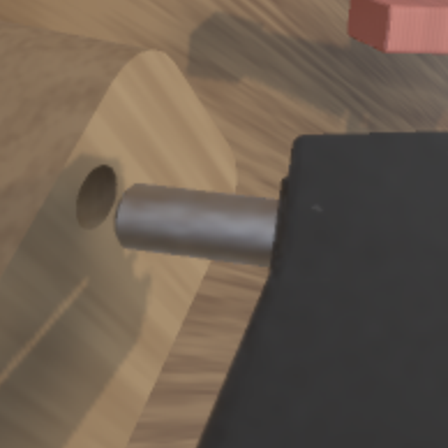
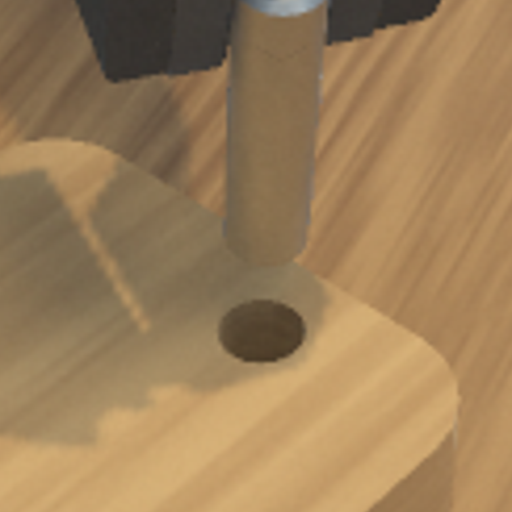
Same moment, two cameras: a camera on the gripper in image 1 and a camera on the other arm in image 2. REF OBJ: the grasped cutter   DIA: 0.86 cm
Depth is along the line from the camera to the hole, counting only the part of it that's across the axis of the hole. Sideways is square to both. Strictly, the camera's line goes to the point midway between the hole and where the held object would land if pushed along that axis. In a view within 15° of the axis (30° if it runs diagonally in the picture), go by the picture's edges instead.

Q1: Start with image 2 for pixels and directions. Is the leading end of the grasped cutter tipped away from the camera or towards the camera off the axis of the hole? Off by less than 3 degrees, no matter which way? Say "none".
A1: away
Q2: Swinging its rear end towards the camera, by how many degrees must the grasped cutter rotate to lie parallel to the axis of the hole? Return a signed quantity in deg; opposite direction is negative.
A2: -7
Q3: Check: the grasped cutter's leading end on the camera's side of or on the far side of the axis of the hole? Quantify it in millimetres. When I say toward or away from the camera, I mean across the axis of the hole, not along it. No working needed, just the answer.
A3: far side, 5 mm
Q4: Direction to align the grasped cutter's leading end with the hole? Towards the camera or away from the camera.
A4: towards
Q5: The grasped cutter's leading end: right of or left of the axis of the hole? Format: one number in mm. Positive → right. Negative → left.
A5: 1
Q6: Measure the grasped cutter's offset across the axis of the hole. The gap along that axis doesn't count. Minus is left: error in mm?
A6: 1 mm
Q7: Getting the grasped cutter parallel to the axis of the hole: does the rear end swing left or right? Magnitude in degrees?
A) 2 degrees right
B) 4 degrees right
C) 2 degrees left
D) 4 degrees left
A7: D
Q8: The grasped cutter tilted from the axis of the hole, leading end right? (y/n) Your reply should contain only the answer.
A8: no
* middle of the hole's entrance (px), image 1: (97, 197)
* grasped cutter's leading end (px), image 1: (127, 214)
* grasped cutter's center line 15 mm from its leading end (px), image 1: (232, 228)
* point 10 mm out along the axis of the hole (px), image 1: (157, 212)
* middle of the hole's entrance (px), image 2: (261, 331)
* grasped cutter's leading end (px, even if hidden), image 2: (265, 238)
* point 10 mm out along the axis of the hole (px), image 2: (258, 260)
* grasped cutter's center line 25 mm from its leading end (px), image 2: (276, 61)
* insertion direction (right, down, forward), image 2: [0.00, 0.64, 0.77]
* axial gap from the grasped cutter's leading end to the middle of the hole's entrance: 8 mm
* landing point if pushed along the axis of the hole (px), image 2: (267, 297)
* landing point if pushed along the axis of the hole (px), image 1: (75, 201)
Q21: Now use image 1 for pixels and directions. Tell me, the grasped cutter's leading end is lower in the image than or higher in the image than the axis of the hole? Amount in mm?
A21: lower, 1 mm
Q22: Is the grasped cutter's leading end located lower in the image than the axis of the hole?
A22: yes
